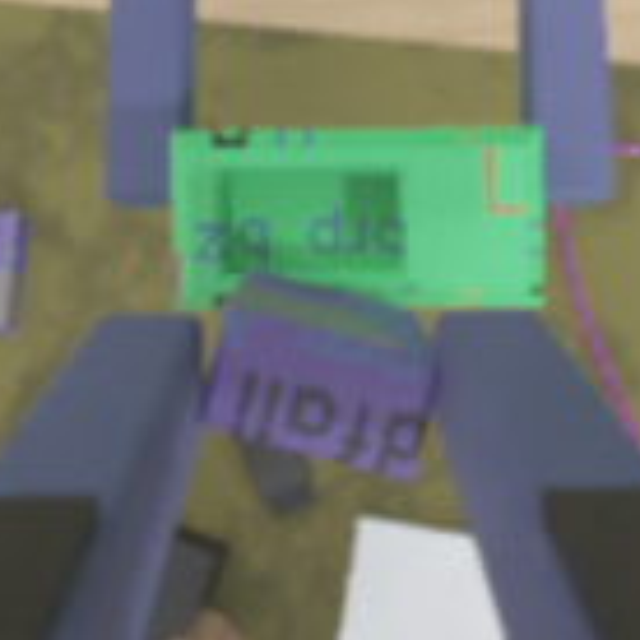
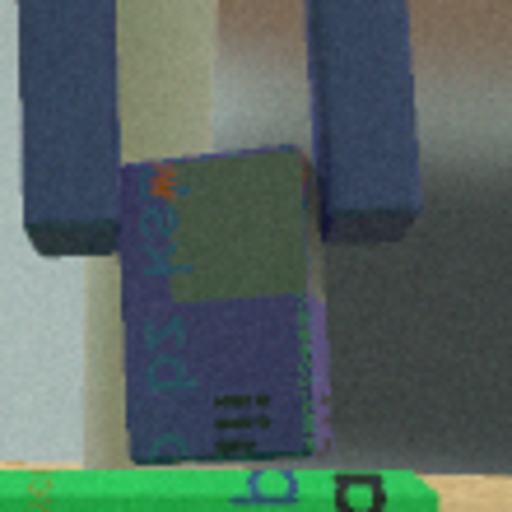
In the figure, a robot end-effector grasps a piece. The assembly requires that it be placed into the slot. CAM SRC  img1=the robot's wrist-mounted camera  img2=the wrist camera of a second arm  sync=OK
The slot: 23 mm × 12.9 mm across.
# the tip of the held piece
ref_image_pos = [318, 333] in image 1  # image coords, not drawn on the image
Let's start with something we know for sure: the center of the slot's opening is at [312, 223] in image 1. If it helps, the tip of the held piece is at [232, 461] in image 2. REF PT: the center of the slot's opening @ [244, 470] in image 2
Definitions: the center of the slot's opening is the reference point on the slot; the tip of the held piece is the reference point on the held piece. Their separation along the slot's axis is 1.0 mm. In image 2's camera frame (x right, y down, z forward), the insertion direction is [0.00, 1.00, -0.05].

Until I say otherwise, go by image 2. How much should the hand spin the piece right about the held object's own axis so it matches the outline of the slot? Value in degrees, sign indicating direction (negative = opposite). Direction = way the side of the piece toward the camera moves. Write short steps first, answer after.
Across its tip, its midline runs from [151, 465] to [317, 457]
Matched to the slot, that would run from [147, 465] to [317, 457]
So it's rolled about 16° left
Final answer: 16
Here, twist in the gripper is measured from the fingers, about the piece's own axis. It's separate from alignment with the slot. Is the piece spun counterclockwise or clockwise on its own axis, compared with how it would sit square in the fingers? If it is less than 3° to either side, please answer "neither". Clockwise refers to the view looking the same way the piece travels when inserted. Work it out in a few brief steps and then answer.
Across its tip, its midline runs from [151, 465] to [317, 457]
Square in the fingers, that would run from [147, 465] to [317, 457]
So it's rolled about 16° clockwise
Final answer: Clockwise
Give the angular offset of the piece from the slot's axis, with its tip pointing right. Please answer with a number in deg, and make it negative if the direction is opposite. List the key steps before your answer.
Tip at [232, 461]
30 mm back along its center line: [221, 215]
If it were straight, that would be at [232, 215]
The difference has a component of 11.0 px left
At about 8.22 px/mm, that's 11.0 / 8.22 = 1.3 mm
Its tail end leans asin(1.3 / 30) = 2° that way, so its tip points right
Final answer: 2
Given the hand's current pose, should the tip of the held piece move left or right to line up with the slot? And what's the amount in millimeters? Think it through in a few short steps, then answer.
Tip at [232, 461], slot at [244, 470]
Gap along the axis ≈ 1.0 mm
Pushed straight in, it lands at [232, 470]
Its miss has a component of 11.2 px left
Scale that way ≈ 8.74 px/mm
Offset = 11.2 / 8.74 = 1.3 mm
Final answer: Right, 1.3 mm
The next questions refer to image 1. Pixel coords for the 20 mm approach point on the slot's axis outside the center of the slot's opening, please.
[303, 237]
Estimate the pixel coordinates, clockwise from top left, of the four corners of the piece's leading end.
[252, 273], [405, 314], [384, 392], [231, 351]
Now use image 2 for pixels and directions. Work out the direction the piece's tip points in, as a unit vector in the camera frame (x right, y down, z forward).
[0.04, 1.00, -0.05]
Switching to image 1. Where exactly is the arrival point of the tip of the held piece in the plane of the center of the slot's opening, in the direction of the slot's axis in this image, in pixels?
[318, 331]
